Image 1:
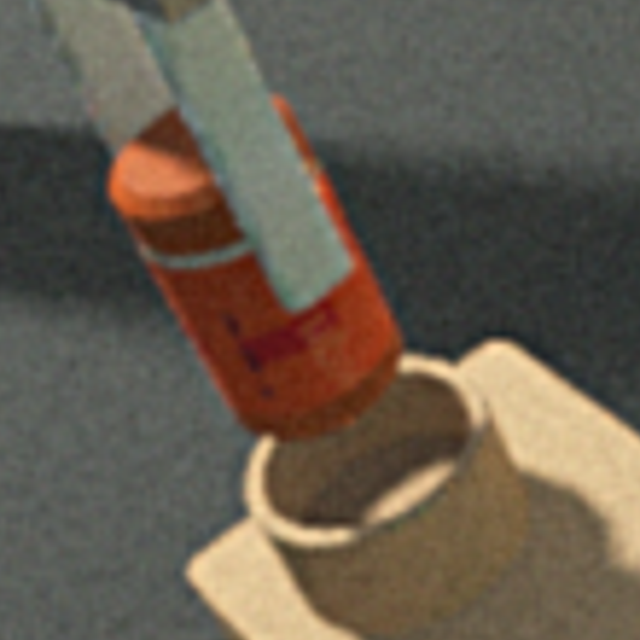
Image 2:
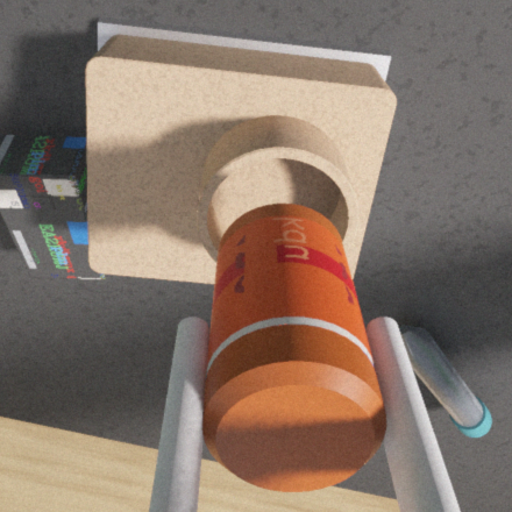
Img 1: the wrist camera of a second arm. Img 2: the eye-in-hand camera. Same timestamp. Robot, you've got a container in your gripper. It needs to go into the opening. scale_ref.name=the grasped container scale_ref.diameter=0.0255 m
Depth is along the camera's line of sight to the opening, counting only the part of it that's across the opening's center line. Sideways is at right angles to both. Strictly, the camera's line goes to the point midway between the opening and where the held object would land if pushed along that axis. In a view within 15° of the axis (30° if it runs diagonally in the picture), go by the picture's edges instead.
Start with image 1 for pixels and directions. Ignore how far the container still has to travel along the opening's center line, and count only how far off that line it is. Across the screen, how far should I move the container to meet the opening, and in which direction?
1.3 mm to the right
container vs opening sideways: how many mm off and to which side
1.3 mm, left
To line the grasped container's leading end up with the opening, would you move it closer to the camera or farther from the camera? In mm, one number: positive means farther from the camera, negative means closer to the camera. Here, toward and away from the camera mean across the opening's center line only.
+0.7
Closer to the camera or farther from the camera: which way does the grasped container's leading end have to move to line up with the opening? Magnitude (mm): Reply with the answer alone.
0.7 mm farther
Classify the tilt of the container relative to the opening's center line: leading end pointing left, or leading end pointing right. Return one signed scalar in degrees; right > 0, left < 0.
0
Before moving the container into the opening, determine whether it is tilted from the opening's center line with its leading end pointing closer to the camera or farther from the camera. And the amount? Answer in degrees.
0°
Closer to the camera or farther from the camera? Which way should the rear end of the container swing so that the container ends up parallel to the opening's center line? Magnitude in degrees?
0°
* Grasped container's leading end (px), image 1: (322, 385)
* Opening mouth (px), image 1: (365, 447)
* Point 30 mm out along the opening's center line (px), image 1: (285, 293)
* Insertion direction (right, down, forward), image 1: [0.32, 0.75, 0.58]
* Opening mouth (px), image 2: (277, 222)
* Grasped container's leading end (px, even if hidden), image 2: (280, 252)
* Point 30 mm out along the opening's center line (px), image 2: (285, 310)
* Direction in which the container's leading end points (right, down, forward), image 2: [0.01, -0.45, 0.89]
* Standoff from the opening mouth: 13.9 mm
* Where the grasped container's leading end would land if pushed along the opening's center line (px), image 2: (277, 216)
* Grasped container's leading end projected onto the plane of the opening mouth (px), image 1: (358, 454)
